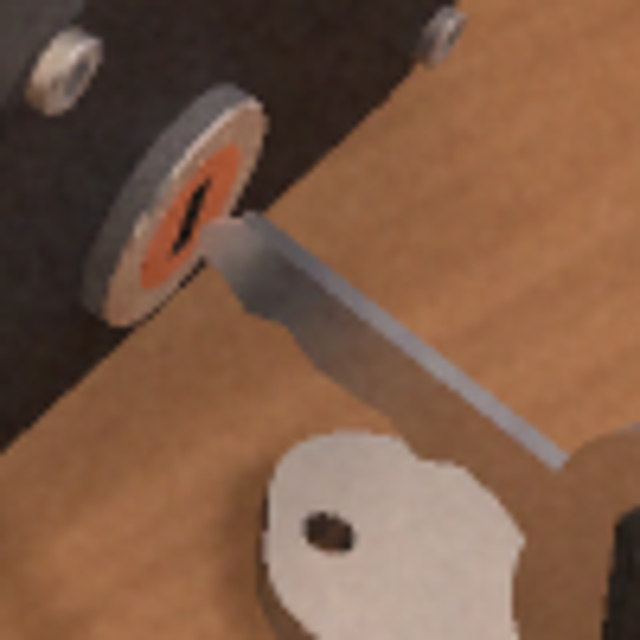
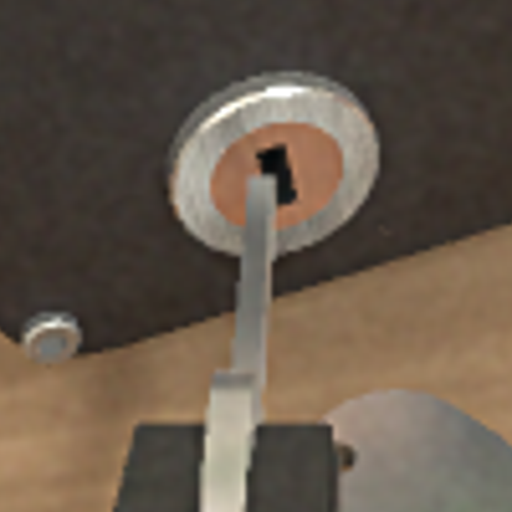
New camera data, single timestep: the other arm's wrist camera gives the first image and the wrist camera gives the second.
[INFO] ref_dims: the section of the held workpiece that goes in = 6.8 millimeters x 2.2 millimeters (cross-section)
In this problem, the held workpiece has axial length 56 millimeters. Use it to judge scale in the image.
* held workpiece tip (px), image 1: (208, 232)
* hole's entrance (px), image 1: (190, 217)
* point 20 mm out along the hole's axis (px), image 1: (426, 360)
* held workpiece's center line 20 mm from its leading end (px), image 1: (407, 391)
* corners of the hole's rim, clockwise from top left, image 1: (192, 191), (212, 173), (188, 243), (168, 261)
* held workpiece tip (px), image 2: (264, 187)
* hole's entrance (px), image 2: (277, 176)
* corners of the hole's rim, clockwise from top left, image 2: (255, 151), (284, 142), (298, 201), (269, 210)
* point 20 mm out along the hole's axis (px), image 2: (335, 320)
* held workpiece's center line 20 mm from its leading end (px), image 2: (252, 329)
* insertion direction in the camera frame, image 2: [-0.29, -0.69, 0.66]
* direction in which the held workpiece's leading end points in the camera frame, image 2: [0.00, -0.67, 0.74]
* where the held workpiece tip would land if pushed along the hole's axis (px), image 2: (257, 172)
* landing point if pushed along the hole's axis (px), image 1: (182, 216)

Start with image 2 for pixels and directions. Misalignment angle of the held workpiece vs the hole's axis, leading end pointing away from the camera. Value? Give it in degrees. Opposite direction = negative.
+8

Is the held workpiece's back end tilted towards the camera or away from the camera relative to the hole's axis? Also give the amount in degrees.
8° towards

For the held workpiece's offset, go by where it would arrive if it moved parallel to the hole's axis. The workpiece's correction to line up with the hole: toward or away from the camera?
Away

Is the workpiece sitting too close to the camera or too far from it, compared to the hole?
Too close

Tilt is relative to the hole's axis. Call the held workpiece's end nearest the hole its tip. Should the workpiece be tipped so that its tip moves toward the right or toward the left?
Its tip should move toward the left.

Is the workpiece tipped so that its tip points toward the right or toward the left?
Its tip points toward the right.

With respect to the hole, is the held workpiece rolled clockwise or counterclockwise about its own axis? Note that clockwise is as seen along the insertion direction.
clockwise

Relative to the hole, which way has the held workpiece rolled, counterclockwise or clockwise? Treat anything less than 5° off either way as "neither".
clockwise

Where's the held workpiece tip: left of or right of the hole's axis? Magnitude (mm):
1.5 mm left

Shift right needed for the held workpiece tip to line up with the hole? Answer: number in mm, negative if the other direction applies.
+1.5

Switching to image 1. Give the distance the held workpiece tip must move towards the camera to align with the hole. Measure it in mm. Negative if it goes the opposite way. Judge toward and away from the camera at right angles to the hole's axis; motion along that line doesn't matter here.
-2.1

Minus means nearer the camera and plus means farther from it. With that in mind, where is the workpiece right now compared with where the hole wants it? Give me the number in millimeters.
-2.1 mm
